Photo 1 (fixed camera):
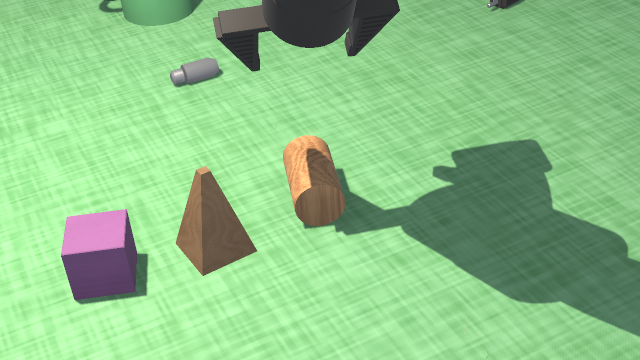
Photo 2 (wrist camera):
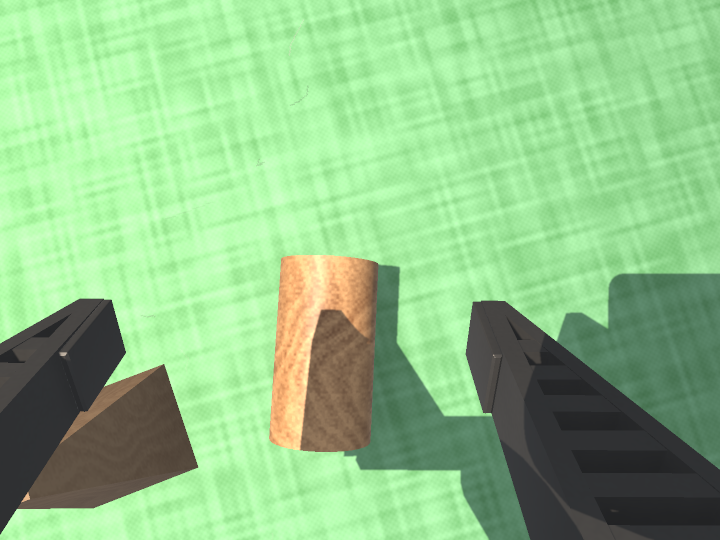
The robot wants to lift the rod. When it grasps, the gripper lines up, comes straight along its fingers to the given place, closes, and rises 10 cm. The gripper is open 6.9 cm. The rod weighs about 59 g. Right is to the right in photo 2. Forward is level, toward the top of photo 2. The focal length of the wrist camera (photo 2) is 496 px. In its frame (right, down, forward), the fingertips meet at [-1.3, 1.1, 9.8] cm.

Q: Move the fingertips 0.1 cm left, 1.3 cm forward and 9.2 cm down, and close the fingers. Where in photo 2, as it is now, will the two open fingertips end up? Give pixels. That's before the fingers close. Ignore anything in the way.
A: [231, 291] and [411, 292]

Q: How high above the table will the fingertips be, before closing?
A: 4.1 cm

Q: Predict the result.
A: It slips out of the fingers as they lift.

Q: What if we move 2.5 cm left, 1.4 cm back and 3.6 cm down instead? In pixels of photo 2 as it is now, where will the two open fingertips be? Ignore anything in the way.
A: [87, 376] and [346, 378]

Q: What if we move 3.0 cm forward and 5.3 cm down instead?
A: [206, 228] and [428, 230]

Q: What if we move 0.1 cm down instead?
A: [123, 326] and [467, 327]

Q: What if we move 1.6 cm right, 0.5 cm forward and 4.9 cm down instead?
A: [252, 308] and [484, 309]
